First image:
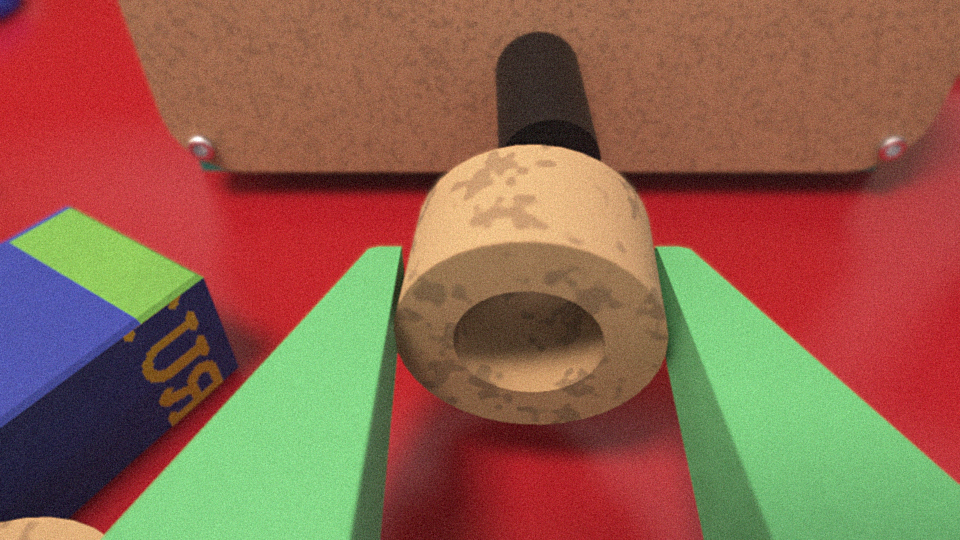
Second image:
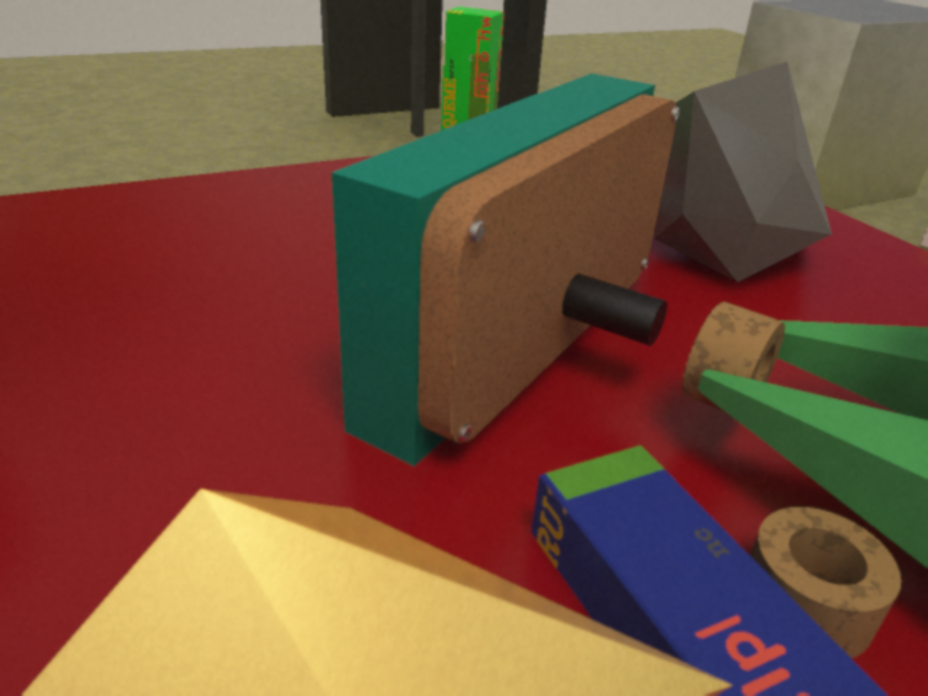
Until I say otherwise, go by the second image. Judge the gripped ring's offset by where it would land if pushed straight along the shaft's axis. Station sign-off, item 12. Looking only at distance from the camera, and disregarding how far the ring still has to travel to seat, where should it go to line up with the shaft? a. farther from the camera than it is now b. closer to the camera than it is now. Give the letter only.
a

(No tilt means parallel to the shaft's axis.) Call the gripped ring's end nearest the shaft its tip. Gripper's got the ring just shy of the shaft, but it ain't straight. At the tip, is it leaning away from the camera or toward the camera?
Away

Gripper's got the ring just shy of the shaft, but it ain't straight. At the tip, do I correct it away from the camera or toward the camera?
Toward

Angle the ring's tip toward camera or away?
toward

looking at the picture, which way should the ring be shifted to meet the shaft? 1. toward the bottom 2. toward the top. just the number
2

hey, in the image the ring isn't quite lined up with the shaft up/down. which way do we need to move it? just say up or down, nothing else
up

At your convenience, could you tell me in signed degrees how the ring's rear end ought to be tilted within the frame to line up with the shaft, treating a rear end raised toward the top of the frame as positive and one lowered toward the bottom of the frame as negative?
+2°
